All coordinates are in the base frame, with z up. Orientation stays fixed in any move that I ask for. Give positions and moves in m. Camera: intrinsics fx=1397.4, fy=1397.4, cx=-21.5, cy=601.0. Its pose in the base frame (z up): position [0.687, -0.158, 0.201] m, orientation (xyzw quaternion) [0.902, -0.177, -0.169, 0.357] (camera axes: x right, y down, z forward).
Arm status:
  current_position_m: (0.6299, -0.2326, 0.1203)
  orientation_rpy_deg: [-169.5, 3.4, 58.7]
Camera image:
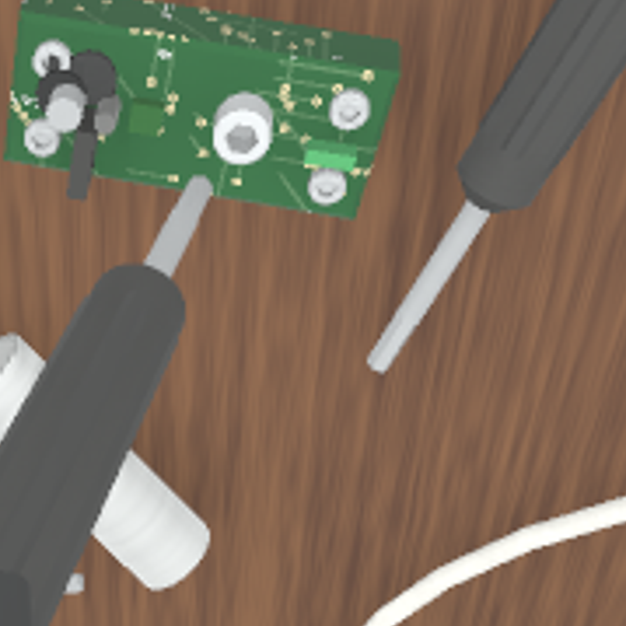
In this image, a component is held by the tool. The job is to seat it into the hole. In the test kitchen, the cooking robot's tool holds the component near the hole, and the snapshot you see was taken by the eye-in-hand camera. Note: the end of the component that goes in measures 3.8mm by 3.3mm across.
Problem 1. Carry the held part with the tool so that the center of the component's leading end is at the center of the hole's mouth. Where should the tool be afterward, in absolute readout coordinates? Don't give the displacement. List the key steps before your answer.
Now at (0.6299, -0.2326, 0.1203)
Move by (0.0068, 0.0029, -0.0038)
x: 0.6299 + 0.0068 = 0.6367
y: -0.2326 + 0.0029 = -0.2297
z: 0.1203 - 0.0038 = 0.1165
So: (0.6367, -0.2297, 0.1165)
